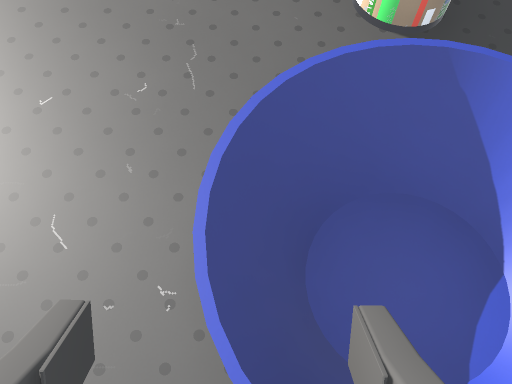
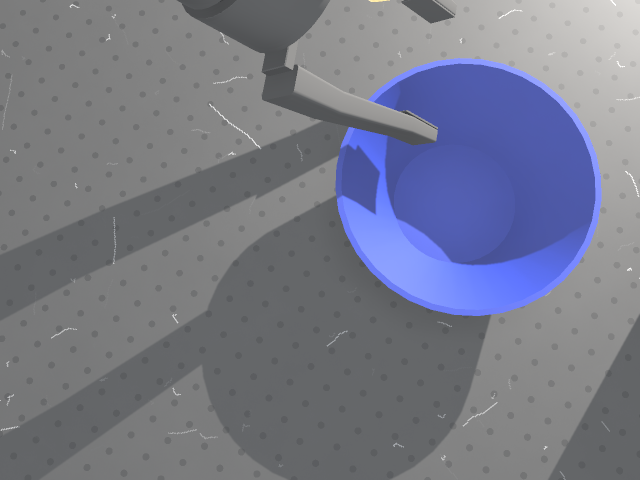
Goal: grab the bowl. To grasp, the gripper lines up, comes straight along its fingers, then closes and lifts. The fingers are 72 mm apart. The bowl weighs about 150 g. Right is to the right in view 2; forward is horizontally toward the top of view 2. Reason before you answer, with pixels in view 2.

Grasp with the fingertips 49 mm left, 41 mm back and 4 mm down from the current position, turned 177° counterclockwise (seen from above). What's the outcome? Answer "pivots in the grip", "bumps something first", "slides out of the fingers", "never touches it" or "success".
Open fingertips: (342, 195) and (368, 85)
Their height above the table: 38 mm
Way in: a finger hits the bowl at (417, 72).
Answer: bumps something first
